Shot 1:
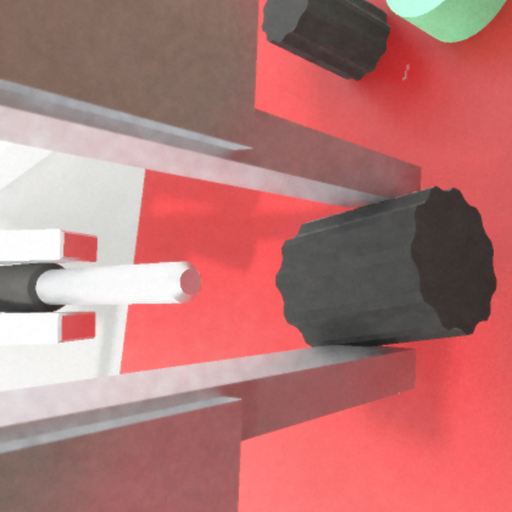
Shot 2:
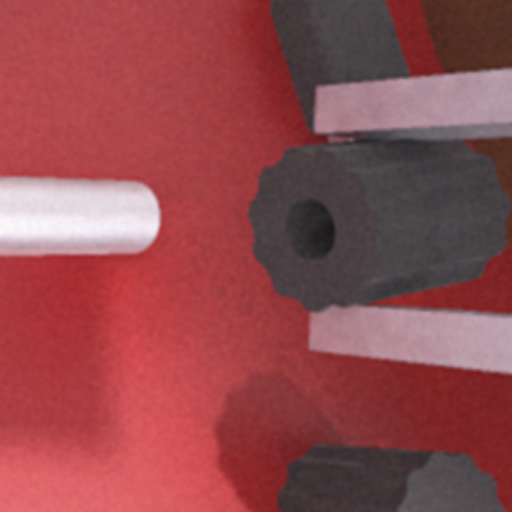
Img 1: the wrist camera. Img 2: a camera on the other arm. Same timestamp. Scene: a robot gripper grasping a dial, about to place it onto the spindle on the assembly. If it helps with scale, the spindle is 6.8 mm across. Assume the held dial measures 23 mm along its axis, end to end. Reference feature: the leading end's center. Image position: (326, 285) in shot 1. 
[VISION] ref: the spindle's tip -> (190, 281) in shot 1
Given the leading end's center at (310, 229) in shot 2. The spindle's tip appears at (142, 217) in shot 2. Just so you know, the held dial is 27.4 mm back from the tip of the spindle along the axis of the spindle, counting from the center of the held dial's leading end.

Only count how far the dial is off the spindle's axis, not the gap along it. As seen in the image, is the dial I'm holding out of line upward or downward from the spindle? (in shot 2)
downward
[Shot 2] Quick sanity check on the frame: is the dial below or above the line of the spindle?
Below
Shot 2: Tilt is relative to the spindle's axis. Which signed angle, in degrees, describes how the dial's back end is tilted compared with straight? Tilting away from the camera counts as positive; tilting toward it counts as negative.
-6°
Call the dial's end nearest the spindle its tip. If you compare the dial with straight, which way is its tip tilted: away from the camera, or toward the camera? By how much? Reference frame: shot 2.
Away from the camera, 6 degrees
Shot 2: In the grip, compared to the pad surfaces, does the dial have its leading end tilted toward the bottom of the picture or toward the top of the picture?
Down
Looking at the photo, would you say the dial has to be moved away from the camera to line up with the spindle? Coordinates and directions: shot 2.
No
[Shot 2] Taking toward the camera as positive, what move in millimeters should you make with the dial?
0.8 mm
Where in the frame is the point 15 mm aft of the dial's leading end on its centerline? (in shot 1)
(409, 268)
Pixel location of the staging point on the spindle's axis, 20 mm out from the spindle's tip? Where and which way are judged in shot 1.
(283, 278)
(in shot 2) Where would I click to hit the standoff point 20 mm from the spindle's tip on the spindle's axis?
(273, 218)
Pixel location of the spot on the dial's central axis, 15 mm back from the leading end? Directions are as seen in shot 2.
(398, 214)
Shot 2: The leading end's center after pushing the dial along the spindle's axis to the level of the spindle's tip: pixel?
(136, 229)
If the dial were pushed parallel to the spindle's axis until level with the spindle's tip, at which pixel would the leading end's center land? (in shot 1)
(194, 289)
